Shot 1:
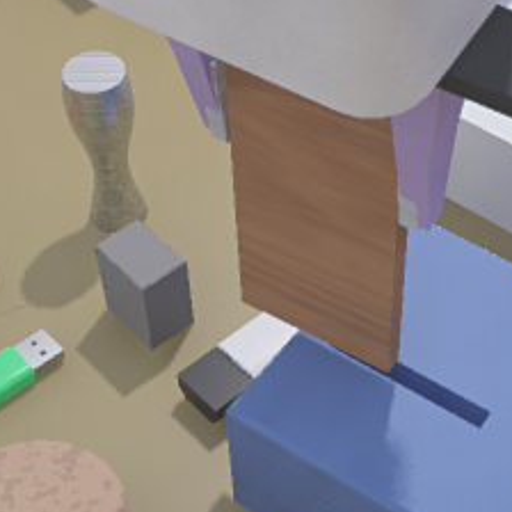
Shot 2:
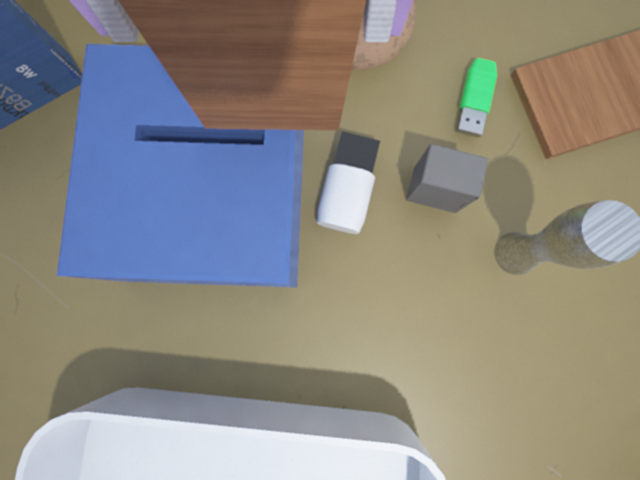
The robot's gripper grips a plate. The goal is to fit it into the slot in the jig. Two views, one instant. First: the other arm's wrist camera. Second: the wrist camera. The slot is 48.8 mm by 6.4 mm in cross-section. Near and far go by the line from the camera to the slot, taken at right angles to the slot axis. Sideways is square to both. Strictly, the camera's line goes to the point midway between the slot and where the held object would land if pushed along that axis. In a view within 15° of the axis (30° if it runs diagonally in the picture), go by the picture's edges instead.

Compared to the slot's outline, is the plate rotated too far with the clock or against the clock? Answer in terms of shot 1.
against

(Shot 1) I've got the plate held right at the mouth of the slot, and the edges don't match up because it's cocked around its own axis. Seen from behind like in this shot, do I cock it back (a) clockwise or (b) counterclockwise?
a

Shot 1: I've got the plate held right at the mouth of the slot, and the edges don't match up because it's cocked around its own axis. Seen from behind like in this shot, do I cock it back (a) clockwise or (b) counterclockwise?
a

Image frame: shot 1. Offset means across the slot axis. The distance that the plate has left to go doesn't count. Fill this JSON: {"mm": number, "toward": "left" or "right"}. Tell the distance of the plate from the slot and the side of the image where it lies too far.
{"mm": 26, "toward": "left"}

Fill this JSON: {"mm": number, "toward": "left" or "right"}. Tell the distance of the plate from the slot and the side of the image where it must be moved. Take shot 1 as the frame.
{"mm": 26, "toward": "right"}

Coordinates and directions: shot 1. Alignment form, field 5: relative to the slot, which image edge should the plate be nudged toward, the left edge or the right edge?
Right edge

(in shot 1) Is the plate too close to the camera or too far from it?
Too far

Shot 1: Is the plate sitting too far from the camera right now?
Yes

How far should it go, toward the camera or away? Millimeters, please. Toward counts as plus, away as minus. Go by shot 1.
+11 mm

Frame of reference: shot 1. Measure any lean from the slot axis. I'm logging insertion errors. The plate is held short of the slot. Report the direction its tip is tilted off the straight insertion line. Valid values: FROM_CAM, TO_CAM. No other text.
TO_CAM

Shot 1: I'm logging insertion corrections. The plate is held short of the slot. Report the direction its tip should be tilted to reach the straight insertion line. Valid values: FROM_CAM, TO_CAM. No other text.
FROM_CAM

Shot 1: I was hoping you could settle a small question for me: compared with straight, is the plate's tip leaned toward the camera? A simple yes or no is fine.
Yes
